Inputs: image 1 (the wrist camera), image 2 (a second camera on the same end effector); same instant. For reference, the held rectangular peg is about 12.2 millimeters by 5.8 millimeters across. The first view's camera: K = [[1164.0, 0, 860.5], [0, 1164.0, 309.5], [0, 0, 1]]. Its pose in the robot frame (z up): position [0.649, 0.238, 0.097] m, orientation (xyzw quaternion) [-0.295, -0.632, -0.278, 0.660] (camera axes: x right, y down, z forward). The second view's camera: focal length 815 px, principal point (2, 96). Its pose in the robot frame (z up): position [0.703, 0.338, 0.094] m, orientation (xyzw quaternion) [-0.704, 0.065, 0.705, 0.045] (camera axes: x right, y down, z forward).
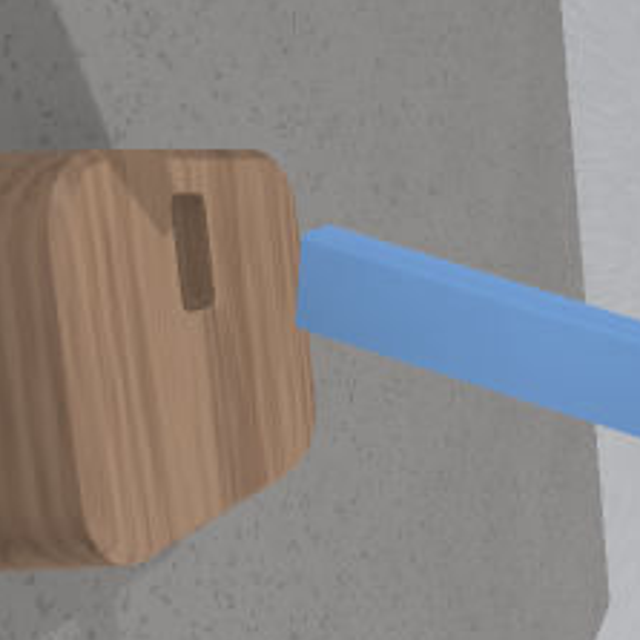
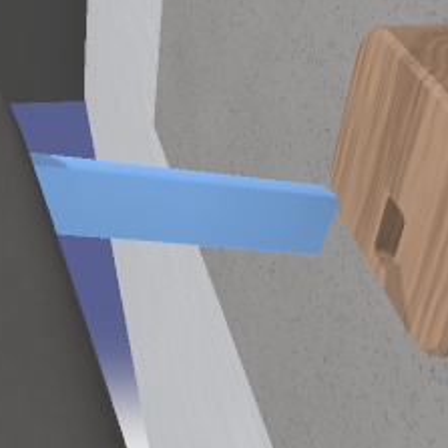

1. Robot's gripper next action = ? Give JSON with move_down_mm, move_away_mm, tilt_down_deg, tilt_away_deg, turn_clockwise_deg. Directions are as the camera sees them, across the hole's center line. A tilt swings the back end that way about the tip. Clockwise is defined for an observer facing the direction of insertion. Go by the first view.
{"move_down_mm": -3.4, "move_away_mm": -1.0, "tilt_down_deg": -18, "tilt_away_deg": 10, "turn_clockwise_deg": 12}
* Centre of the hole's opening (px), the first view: (193, 251)
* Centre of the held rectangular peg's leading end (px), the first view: (314, 276)
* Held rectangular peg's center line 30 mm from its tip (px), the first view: (545, 349)
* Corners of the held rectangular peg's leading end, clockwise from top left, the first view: (301, 234), (333, 222), (326, 315), (295, 330)
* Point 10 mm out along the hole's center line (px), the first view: (279, 248)
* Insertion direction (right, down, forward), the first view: [-1.00, 0.04, -0.03]
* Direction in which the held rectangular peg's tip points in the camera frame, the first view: [-0.95, -0.28, 0.13]
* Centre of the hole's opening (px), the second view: (388, 235)
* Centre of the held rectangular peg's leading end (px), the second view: (319, 220)
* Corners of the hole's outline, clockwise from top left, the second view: (388, 193), (406, 219), (389, 276), (372, 249)
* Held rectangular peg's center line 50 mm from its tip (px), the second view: (73, 196)
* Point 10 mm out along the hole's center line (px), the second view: (335, 236)
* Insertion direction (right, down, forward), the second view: [1.00, -0.03, 0.00]
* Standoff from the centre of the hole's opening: 13.4 mm
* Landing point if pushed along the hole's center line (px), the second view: (391, 218)
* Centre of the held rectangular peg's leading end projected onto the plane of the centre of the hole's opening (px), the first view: (200, 280)
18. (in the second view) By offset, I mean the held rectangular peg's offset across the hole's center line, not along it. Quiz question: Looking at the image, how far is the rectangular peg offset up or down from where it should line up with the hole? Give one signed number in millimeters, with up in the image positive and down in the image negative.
+3.1 mm
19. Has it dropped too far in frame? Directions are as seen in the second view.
No
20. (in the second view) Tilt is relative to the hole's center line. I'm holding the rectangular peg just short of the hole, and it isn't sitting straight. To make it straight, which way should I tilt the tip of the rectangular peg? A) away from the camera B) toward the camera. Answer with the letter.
B
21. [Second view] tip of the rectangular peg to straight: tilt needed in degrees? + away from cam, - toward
-20°
